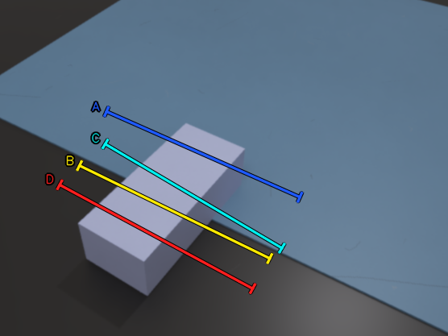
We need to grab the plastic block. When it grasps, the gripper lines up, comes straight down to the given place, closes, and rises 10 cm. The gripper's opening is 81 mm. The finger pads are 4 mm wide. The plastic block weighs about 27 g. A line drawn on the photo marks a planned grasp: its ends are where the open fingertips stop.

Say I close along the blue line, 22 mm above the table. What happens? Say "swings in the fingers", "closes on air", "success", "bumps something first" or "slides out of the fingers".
closes on air
